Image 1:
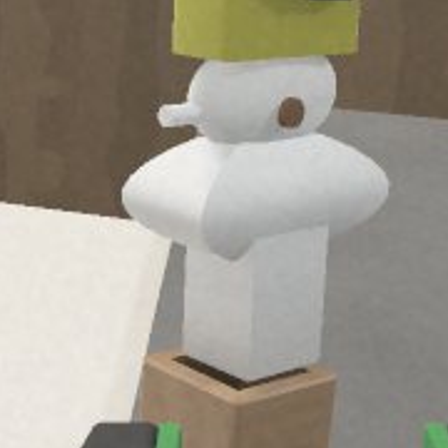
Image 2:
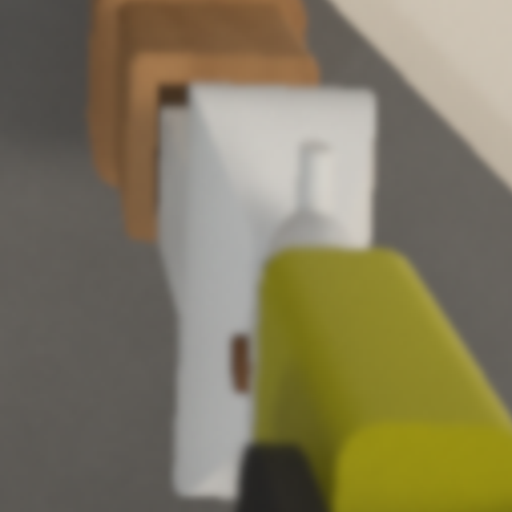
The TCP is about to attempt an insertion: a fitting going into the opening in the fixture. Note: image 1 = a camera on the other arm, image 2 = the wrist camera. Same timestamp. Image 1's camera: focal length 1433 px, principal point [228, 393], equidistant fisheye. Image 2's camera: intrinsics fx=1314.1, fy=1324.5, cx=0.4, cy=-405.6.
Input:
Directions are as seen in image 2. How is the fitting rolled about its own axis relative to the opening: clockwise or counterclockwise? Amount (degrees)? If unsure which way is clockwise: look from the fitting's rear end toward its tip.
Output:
clockwise, 1.0°

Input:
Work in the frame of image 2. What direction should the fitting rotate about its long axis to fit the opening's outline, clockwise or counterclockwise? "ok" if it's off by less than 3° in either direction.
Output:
ok

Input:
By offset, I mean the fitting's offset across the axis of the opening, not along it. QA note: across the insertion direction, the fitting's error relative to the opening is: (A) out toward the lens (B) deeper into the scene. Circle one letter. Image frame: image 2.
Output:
B

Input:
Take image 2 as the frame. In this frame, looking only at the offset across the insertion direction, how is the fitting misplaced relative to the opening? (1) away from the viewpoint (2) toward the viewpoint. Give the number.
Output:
1

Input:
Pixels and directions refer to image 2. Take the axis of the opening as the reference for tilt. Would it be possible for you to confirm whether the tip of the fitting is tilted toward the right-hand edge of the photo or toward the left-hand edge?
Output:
It is tilted toward the left-hand edge.

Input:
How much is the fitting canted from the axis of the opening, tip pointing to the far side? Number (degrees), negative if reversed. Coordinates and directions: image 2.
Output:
+0.8

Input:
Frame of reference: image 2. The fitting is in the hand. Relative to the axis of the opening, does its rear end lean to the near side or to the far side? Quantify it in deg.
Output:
near side, 0.8°

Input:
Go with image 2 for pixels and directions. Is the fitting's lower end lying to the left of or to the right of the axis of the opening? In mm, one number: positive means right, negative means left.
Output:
-0.6
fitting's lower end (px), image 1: [250, 358]
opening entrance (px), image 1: [240, 364]
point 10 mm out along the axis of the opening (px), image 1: [248, 280]
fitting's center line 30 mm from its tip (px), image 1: [264, 97]
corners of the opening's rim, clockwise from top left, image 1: [169, 358], [242, 341], [311, 371], [238, 390]
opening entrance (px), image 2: [222, 151]
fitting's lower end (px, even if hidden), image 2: [222, 171]
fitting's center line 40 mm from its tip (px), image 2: [356, 481]
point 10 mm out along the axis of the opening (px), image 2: [242, 206]
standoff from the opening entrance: 0.4 mm
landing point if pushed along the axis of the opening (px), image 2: [221, 169]
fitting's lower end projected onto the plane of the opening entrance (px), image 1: [250, 362]

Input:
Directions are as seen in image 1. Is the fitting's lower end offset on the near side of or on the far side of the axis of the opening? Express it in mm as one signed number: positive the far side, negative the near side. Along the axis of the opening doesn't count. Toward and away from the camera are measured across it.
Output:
+1.1
